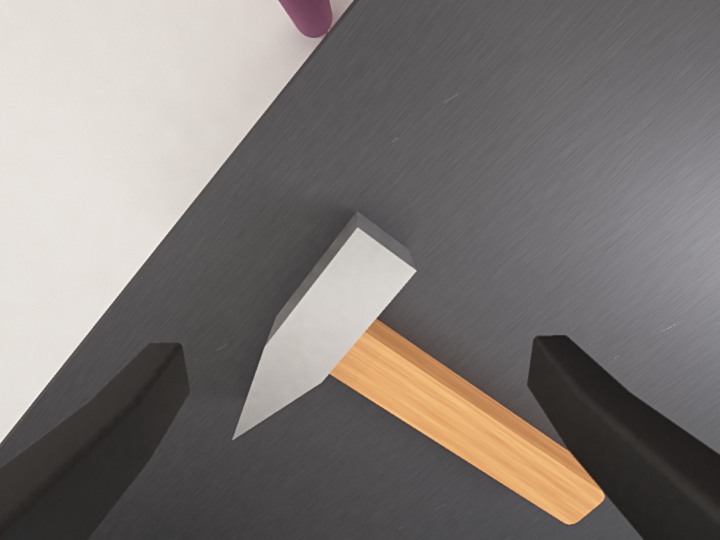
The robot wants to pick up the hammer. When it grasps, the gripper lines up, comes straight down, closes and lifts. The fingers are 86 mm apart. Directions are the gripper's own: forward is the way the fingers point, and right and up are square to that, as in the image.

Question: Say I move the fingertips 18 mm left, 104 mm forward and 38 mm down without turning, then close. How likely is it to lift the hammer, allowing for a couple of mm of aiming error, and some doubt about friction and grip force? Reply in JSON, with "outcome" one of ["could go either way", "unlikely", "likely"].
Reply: {"outcome": "could go either way"}
